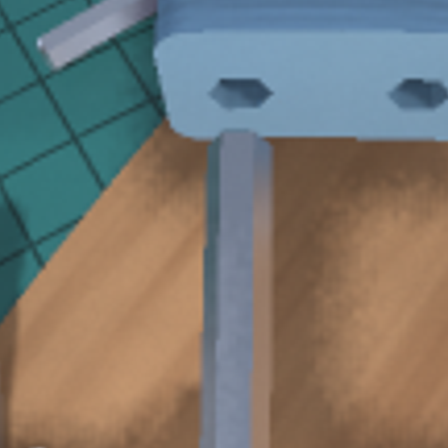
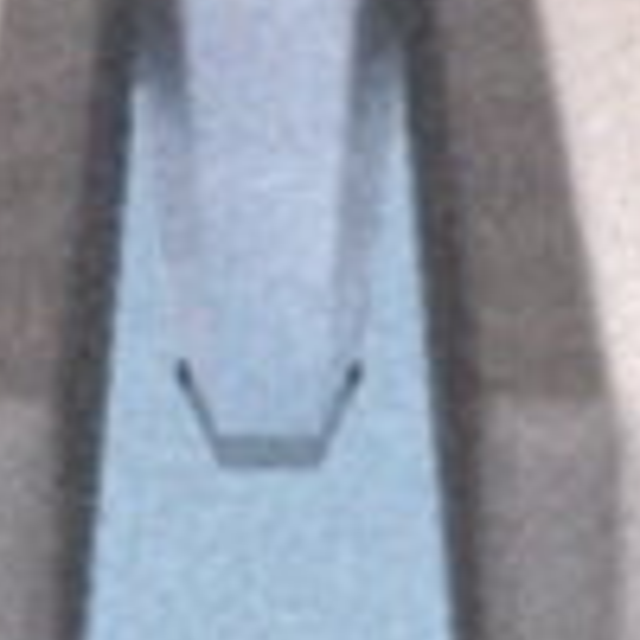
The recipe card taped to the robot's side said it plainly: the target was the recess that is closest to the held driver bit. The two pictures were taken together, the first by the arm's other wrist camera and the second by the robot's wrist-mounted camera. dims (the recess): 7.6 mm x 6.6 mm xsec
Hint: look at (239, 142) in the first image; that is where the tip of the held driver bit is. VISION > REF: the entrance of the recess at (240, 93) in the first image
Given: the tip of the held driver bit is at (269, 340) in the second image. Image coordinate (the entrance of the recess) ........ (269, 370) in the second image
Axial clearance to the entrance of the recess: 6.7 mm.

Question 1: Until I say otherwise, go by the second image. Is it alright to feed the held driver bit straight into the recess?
Yes. It's lined up and straight, so slide it straight in.
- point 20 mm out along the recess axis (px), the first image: (237, 248)
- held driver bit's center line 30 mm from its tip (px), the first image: (235, 396)
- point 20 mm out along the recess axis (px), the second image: (269, 270)
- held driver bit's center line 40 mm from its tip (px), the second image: (269, 69)
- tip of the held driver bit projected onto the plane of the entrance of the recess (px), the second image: (269, 370)
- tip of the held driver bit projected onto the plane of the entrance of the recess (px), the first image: (240, 93)

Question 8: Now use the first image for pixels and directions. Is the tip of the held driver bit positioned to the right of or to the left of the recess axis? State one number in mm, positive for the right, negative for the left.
0.0
